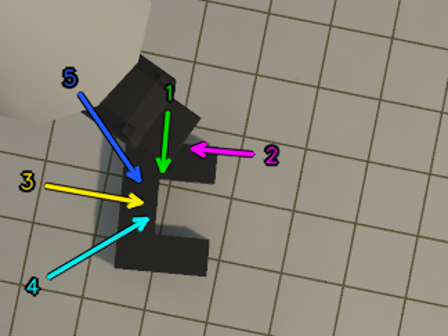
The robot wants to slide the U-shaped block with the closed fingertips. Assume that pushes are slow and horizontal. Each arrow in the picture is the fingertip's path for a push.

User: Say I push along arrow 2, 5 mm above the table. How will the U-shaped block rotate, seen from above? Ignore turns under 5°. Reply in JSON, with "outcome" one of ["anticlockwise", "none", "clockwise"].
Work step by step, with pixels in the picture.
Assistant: The push goes from (252, 154) to (193, 148).
In the picture, it goes mostly left.
The center of mass is at (159, 207).
The push's line passes above the center of mass.
Pushing left, above the center of mass, turns it counterclockwise.
Answer: {"outcome": "anticlockwise"}
